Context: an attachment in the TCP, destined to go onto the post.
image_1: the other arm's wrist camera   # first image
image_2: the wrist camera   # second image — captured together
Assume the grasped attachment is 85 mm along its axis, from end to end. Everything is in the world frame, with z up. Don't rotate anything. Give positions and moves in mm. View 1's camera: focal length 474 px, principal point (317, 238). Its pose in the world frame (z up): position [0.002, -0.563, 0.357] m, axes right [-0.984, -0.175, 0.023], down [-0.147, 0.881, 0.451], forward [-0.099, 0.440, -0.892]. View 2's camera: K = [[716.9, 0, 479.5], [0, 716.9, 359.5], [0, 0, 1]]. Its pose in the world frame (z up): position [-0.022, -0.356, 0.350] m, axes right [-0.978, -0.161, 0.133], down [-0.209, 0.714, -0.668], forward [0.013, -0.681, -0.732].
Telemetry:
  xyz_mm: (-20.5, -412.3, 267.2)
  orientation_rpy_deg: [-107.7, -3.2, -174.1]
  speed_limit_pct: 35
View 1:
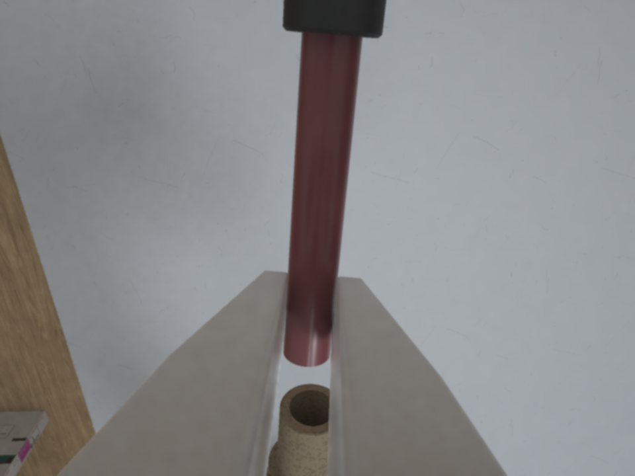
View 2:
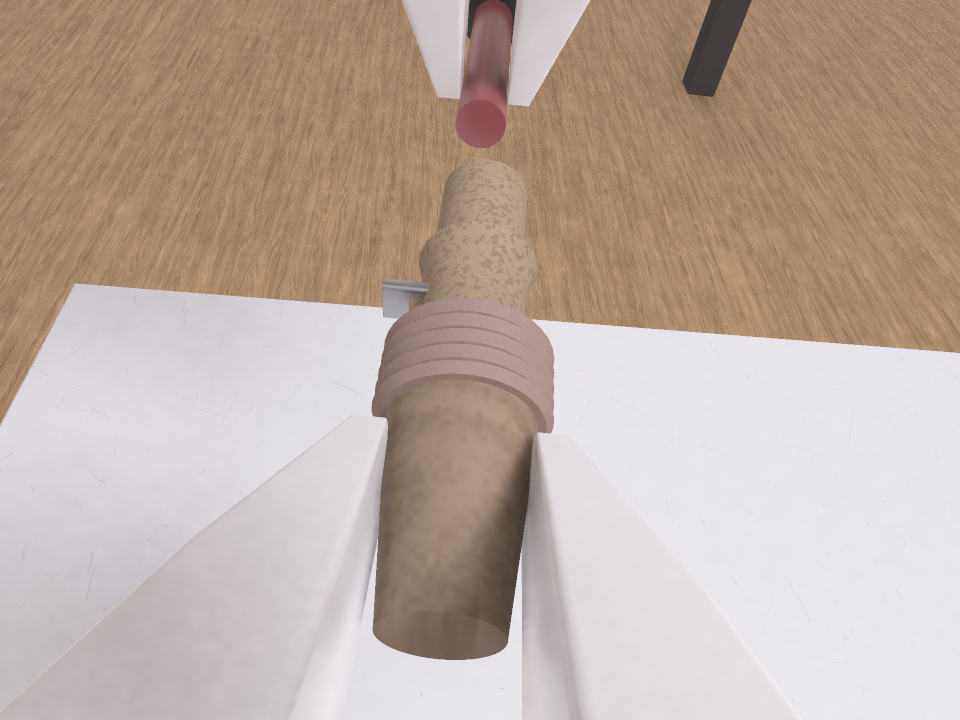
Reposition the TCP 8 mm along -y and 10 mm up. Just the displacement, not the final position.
(0.0, -8.0, 10.0)
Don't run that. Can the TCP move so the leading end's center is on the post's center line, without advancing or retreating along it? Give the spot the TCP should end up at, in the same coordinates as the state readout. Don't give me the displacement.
(-17.8, -412.4, 271.8)
